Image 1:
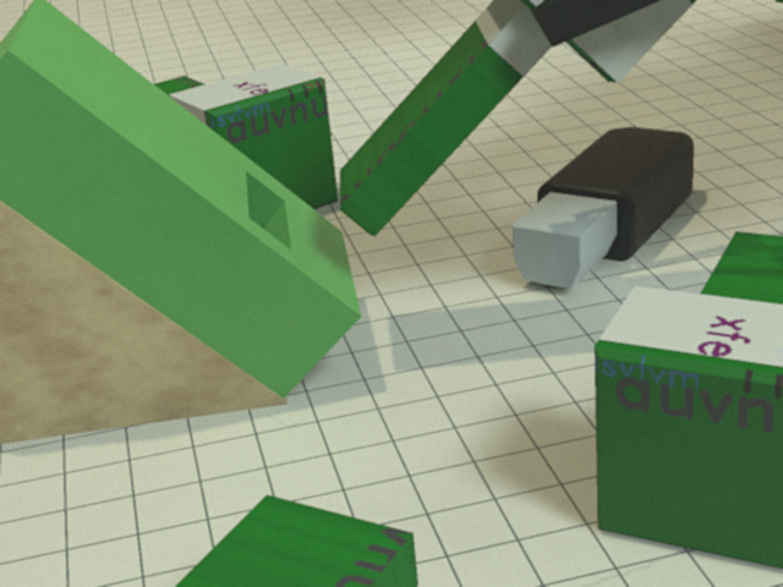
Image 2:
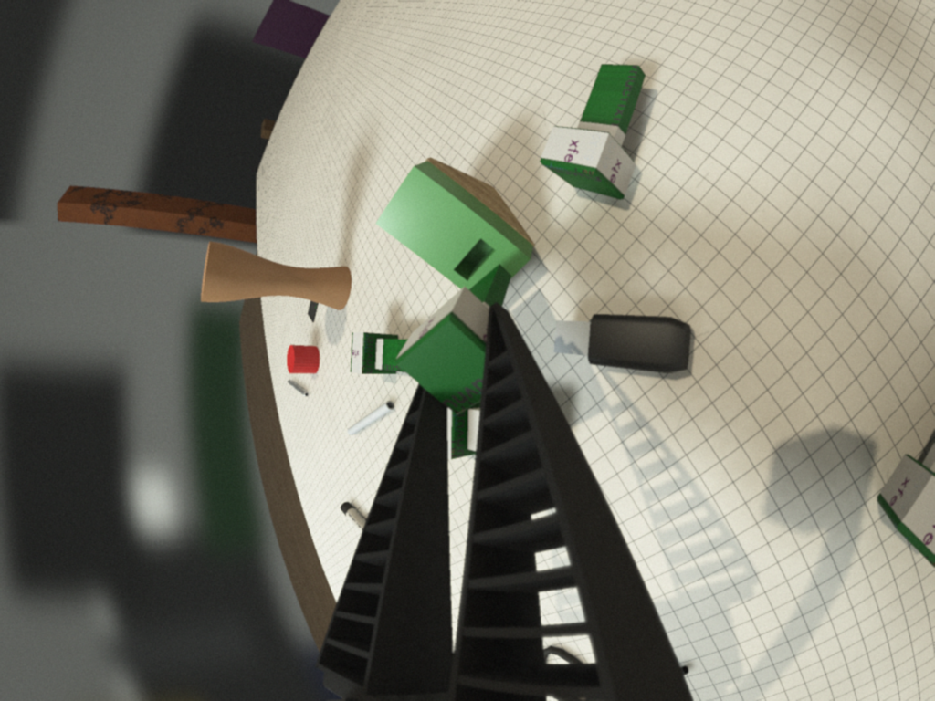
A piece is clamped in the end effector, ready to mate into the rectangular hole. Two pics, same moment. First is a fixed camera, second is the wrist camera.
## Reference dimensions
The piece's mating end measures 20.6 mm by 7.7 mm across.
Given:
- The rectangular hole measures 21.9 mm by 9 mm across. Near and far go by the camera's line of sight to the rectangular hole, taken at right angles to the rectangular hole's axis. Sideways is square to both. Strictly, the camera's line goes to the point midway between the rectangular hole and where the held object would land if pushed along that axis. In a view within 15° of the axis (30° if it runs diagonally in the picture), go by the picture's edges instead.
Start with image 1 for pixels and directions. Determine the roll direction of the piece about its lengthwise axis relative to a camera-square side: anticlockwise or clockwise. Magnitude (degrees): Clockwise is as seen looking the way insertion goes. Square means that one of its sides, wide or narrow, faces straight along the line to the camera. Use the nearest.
13° anticlockwise
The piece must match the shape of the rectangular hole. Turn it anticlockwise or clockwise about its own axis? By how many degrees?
6° anticlockwise
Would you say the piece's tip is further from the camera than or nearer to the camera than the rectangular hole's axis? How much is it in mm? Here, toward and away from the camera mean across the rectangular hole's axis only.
4.1 mm further
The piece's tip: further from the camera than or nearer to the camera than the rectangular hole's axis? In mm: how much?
4.1 mm further
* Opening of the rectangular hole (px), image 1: (267, 208)
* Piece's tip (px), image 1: (354, 204)
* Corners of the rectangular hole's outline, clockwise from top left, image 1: (245, 170), (284, 200), (291, 250), (248, 217)
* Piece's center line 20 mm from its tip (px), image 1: (433, 118)
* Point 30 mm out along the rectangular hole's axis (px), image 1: (385, 77)
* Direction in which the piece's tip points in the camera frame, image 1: [-0.67, 0.70, 0.26]
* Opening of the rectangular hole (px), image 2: (473, 260)
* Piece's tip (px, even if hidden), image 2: (489, 282)
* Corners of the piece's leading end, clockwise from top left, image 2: (469, 289), (499, 264), (510, 275), (480, 299)
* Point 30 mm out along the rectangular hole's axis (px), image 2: (459, 288)
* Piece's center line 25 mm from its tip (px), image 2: (478, 309)
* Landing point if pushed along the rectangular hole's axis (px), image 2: (492, 273)
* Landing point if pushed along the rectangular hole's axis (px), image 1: (317, 245)
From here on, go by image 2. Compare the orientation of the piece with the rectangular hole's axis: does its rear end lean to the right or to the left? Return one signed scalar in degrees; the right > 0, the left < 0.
-1
